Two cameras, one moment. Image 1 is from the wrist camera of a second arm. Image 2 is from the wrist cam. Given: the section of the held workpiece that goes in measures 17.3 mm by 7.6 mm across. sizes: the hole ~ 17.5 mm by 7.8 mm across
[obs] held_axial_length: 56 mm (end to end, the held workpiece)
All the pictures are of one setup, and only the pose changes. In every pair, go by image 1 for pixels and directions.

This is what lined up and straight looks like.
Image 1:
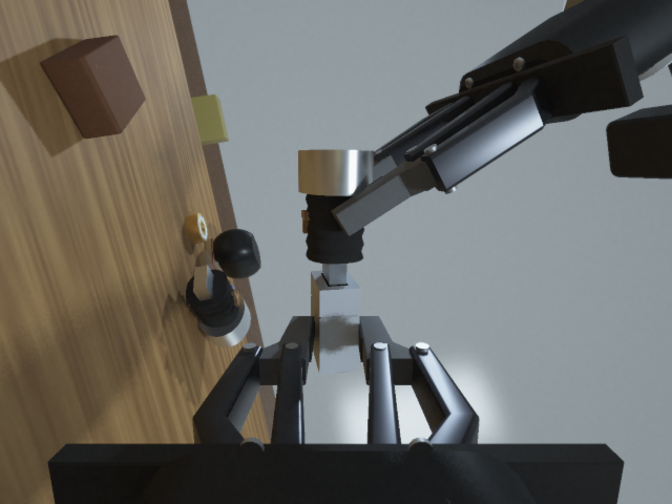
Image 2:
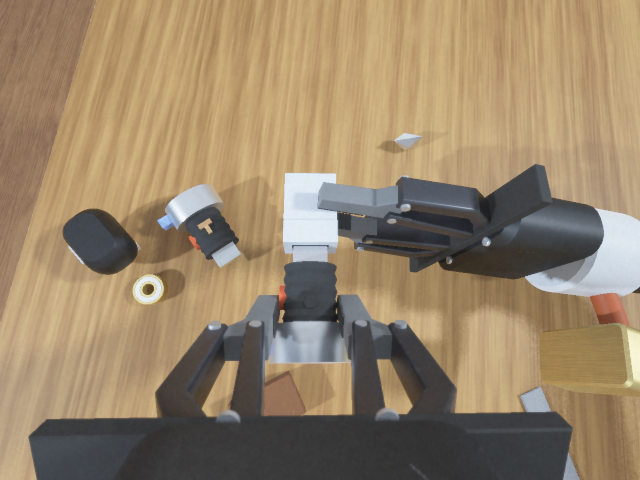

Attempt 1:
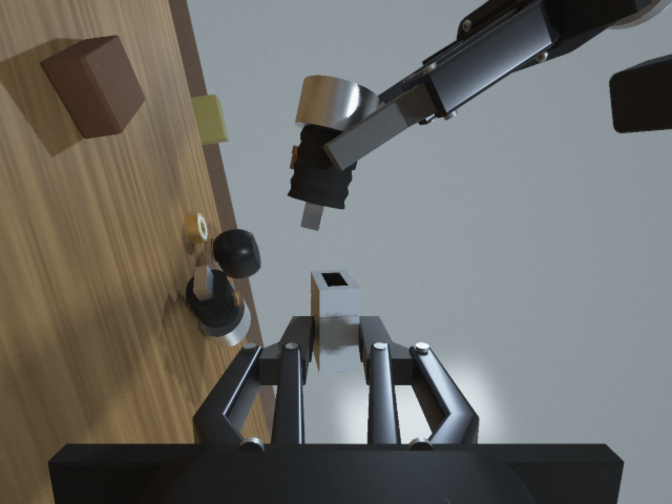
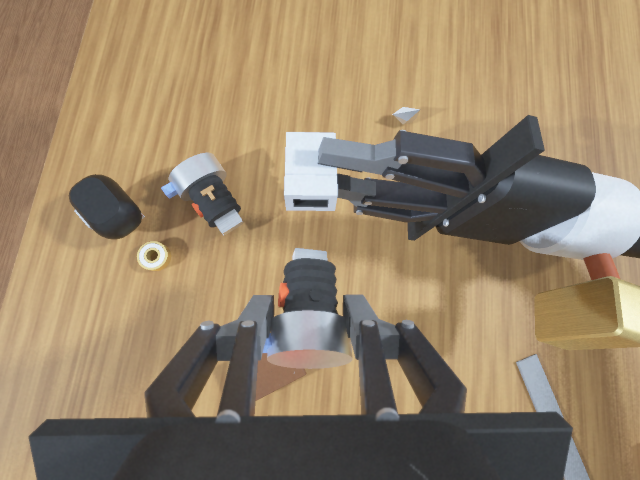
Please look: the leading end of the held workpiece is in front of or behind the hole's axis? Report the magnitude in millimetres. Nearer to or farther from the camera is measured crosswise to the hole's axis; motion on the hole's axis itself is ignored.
1.2 mm in front
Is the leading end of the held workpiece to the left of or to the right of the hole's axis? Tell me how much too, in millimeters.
10.3 mm left
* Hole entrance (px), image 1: (333, 279)
